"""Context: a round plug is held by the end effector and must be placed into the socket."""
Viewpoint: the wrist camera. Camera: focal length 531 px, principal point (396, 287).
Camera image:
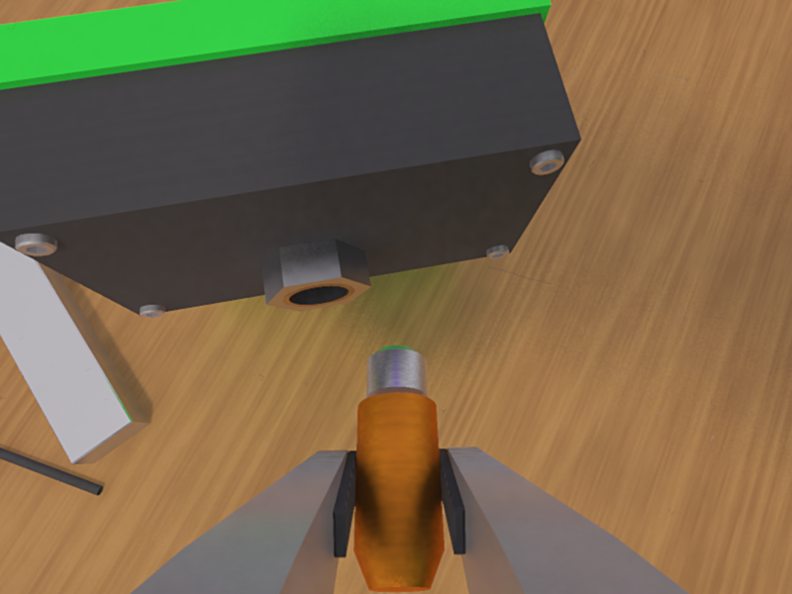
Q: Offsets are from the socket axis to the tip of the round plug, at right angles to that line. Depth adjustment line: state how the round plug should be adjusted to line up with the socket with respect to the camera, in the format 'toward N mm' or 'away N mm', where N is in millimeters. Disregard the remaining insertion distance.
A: toward 4 mm

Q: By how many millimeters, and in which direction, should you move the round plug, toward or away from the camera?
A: 4 mm toward the camera

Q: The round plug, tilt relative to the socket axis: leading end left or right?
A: right

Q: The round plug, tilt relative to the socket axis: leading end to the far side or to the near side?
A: far side

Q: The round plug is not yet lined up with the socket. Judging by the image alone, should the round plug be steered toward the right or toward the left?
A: Toward the left

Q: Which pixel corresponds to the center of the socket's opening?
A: (319, 295)

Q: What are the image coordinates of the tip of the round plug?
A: (396, 354)

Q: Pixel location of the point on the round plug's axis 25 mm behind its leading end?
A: (397, 454)

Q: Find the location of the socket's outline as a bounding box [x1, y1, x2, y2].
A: [288, 285, 348, 304]

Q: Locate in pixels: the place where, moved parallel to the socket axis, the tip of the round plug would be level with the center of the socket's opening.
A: (384, 289)
